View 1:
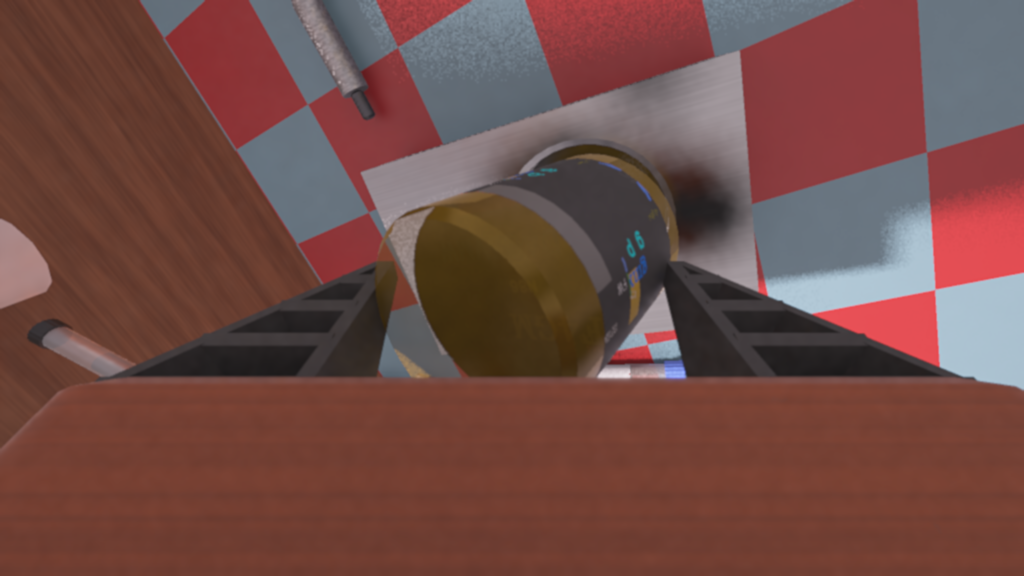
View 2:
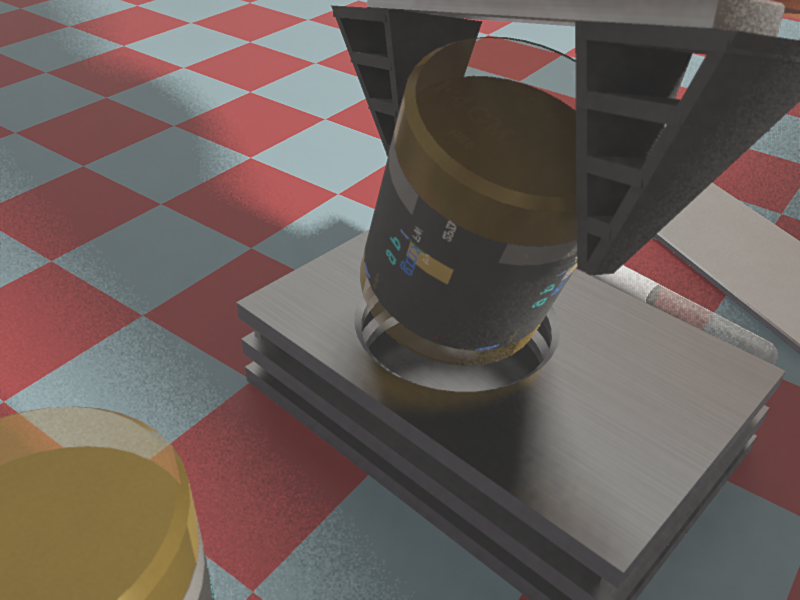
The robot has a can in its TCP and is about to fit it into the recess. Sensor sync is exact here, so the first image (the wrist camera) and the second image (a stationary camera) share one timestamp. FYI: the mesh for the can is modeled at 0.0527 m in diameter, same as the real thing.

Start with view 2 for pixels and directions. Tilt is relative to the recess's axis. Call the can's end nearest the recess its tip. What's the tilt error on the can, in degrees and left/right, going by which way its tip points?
11° left
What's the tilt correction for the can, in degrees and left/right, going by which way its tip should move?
11° right
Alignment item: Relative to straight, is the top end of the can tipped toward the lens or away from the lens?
The top end is tipped 16° toward the lens.
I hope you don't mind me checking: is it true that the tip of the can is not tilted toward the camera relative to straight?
Yes
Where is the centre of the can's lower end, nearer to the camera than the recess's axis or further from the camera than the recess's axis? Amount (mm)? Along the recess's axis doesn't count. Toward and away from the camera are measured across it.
further, 3.6 mm
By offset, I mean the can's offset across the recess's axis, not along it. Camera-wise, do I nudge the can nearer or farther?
nearer
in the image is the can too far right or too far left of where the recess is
too far left
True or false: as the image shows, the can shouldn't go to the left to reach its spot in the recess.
True
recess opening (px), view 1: [585, 227]
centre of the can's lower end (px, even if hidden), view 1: [595, 238]
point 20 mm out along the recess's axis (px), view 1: [577, 249]
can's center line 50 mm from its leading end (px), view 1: [503, 303]
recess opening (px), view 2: [456, 319]
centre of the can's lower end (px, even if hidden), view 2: [451, 287]
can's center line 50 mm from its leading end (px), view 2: [504, 163]
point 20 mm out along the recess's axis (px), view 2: [461, 261]
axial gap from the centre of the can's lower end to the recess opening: 8.3 mm
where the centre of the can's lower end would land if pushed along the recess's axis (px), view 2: [449, 310]
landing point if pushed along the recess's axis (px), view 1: [597, 229]
